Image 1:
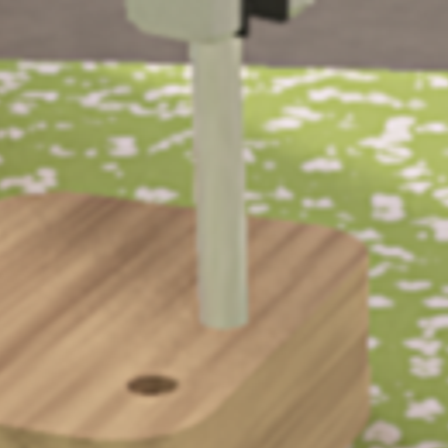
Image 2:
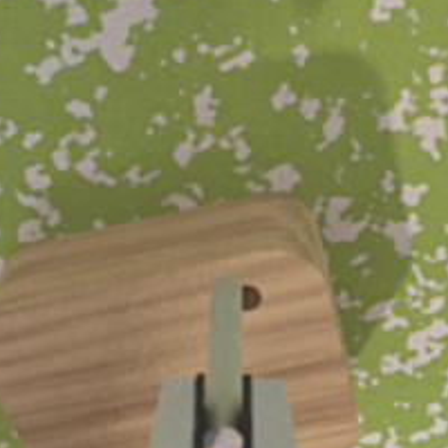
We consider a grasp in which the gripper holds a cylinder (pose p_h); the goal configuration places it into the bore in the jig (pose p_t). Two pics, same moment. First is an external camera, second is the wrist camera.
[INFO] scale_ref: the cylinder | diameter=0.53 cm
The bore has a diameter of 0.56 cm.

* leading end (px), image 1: (223, 319)
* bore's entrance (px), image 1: (152, 384)
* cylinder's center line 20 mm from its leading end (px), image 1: (218, 144)
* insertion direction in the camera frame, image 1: [-0.02, 0.88, 0.48]
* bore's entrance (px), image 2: (246, 298)
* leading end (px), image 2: (226, 287)
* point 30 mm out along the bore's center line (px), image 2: (248, 399)
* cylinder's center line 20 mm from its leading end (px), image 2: (225, 355)
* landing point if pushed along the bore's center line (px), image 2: (227, 262)
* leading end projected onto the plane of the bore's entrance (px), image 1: (226, 389)
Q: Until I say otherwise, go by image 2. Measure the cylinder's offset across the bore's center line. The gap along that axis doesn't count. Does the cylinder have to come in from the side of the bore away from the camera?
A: No
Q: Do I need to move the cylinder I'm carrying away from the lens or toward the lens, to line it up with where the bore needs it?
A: I need to move it away from the lens.
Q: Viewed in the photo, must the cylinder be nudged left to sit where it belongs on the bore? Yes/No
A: No
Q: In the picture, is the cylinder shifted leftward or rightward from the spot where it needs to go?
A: It's shifted leftward.
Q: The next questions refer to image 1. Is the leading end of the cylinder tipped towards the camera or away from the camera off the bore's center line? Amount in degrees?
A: 0°
